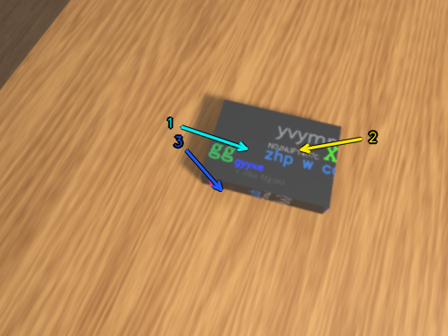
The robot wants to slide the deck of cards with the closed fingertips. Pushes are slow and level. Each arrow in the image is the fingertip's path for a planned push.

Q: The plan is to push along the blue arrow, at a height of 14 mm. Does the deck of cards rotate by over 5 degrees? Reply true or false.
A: true
